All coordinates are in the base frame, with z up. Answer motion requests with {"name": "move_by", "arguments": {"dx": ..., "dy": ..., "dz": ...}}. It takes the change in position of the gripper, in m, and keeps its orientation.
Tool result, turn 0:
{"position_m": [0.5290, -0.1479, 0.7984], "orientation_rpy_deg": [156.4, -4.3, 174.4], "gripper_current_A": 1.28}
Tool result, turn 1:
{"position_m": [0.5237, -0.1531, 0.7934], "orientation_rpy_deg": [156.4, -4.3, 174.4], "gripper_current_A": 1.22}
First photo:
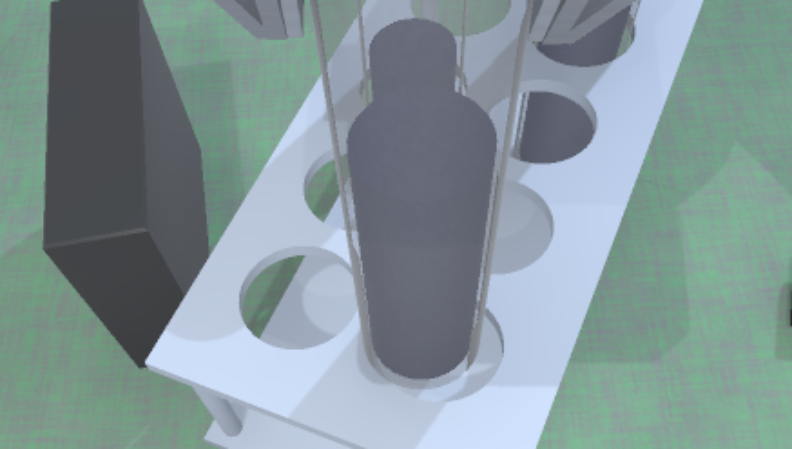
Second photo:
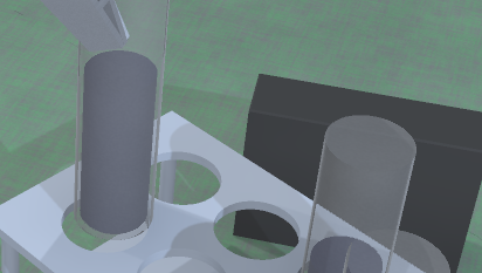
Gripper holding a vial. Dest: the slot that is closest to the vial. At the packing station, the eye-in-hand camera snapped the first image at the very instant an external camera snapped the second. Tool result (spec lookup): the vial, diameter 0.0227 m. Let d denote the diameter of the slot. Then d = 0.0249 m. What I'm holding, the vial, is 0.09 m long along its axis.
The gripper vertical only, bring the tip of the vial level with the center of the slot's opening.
{"name": "move_by", "arguments": {"dx": 0.0000, "dy": 0.0000, "dz": -0.0001}}

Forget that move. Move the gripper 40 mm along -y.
{"name": "move_by", "arguments": {"dx": 0.0000, "dy": -0.0400, "dz": 0.0000}}
